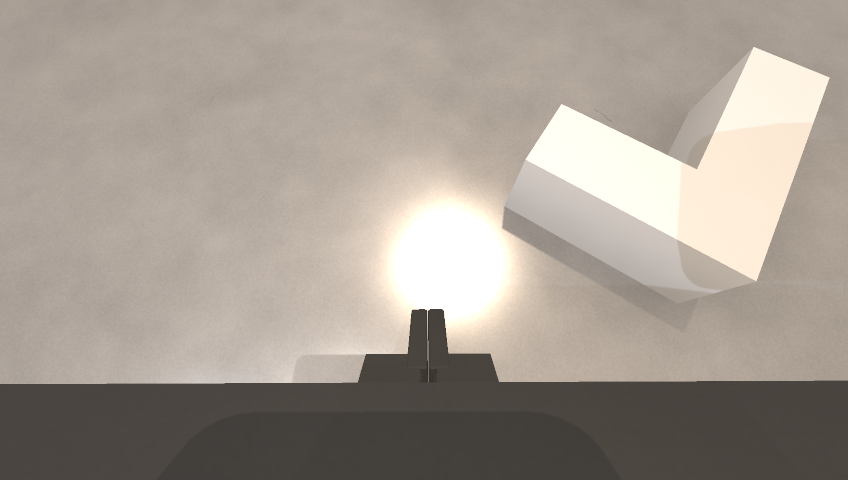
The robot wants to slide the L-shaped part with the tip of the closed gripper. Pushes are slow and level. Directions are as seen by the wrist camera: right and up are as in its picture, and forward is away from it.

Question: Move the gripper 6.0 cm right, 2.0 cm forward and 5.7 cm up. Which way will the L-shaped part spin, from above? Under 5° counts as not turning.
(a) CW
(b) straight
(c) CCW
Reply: a

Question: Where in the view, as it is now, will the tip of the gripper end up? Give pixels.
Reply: (591, 162)
